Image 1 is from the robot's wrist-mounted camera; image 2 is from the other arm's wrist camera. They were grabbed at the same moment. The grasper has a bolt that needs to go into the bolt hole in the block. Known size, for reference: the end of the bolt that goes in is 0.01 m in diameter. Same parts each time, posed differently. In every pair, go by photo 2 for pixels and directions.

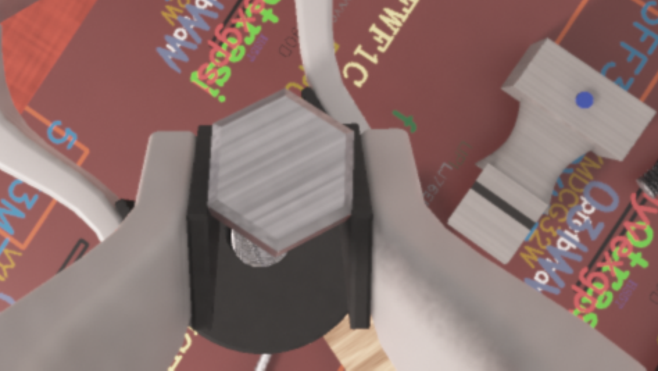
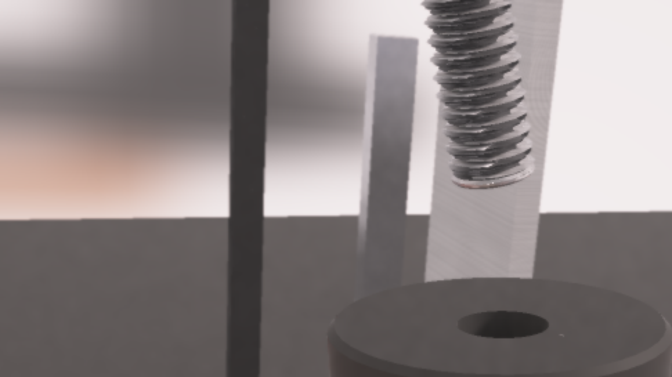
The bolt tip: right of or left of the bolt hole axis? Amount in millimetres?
Left, 1.2 mm
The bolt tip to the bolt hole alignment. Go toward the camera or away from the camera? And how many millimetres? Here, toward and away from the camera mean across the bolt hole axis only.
Toward, 0.7 mm
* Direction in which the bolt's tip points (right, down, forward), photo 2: [0.14, 0.88, 0.45]

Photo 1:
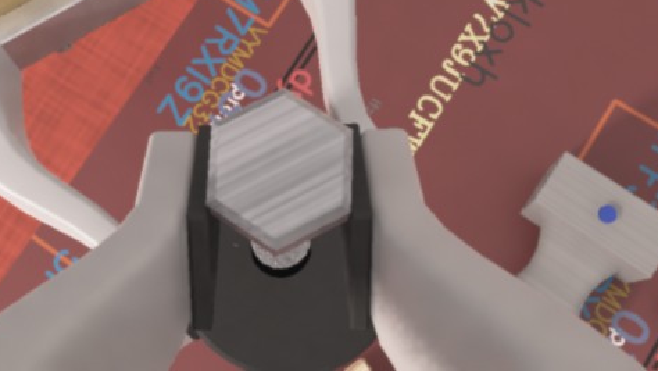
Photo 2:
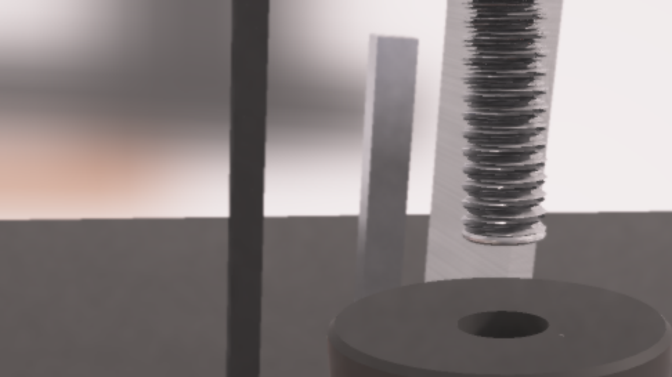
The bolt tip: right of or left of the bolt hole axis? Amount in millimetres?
0.0 mm
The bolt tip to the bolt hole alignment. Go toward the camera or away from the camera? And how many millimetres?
0.0 mm
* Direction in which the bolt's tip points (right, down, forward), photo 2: [-0.01, 0.95, 0.32]
